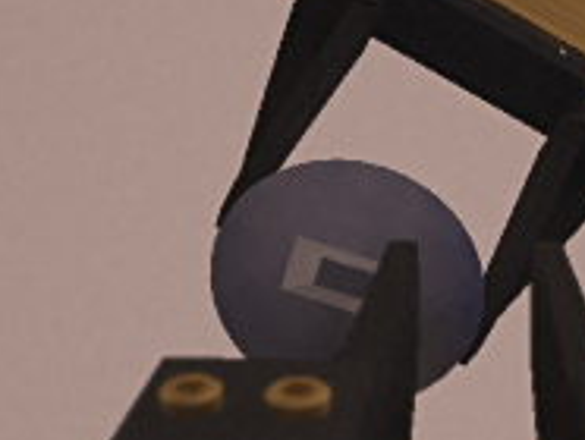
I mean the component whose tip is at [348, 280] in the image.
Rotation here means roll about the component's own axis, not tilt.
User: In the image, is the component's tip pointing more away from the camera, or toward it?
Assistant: toward
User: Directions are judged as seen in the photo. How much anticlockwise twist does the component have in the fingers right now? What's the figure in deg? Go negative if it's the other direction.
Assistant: 11
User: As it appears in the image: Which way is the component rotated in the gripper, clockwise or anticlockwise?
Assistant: anticlockwise
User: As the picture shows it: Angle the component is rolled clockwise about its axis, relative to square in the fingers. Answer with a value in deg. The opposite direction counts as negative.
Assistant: -11
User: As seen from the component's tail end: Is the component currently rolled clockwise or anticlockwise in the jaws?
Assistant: clockwise
